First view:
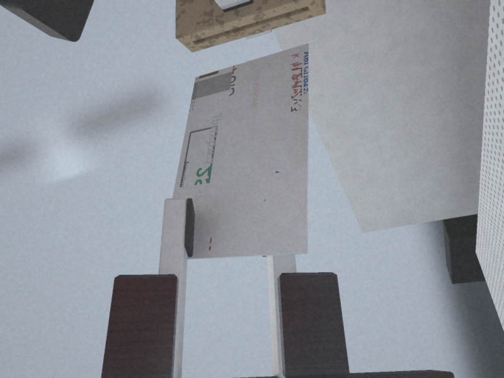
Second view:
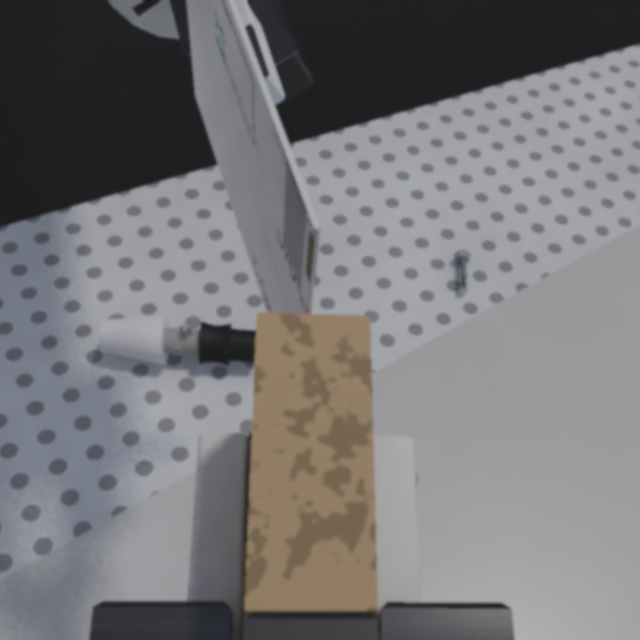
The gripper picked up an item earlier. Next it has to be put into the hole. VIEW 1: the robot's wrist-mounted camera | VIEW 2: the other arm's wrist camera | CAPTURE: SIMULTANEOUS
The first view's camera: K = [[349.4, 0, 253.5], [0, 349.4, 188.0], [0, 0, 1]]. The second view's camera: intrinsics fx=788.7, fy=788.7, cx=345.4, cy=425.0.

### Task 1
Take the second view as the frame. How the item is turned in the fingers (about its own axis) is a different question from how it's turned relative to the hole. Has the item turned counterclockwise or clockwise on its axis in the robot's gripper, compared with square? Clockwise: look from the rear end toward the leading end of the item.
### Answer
Counterclockwise

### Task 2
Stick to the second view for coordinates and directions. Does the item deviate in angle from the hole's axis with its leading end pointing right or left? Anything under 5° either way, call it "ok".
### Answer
Right

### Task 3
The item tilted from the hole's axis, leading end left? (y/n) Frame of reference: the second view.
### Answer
No

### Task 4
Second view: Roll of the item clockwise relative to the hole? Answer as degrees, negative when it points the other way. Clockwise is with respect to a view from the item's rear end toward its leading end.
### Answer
-2

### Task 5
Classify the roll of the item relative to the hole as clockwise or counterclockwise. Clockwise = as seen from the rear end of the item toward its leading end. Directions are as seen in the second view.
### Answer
Counterclockwise

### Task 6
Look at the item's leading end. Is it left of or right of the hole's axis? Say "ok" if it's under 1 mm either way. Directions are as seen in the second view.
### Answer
ok
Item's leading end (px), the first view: (248, 61)
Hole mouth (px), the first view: (247, 27)
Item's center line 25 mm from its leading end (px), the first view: (243, 107)
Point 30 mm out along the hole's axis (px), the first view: (249, 91)
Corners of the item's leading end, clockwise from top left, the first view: (198, 76), (305, 43), (305, 45), (199, 77)
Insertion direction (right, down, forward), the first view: [-0.03, -0.99, 0.16]
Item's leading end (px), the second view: (307, 333)
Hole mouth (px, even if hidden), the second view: (306, 424)
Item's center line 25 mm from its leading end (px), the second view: (266, 217)
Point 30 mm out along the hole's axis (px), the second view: (308, 266)
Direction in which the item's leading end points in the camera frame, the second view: [0.31, 0.87, -0.38]
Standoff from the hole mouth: 17 mm
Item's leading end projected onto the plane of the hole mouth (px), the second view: (306, 424)
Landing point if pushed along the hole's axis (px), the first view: (247, 27)

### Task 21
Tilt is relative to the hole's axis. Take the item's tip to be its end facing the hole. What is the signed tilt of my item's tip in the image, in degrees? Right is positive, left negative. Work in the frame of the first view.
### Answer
6°

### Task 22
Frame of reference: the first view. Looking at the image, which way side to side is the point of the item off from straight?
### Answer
Right
